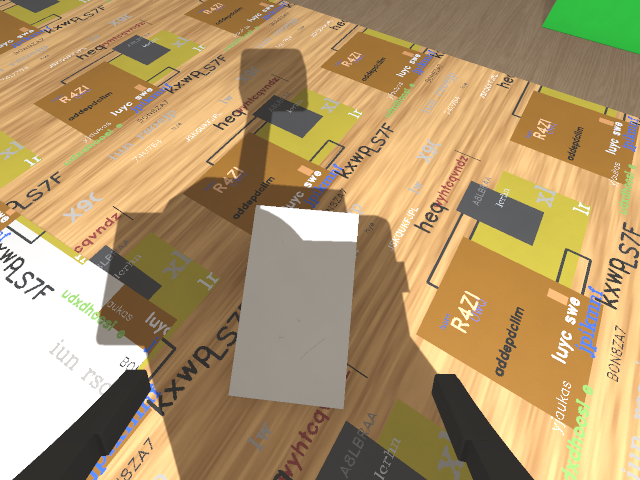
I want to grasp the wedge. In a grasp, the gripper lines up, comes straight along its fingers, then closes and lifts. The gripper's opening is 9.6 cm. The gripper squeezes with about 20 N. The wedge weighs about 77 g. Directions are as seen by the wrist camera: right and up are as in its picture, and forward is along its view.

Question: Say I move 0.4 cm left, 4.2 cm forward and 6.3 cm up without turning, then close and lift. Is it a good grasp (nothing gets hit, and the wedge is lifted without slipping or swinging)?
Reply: No.
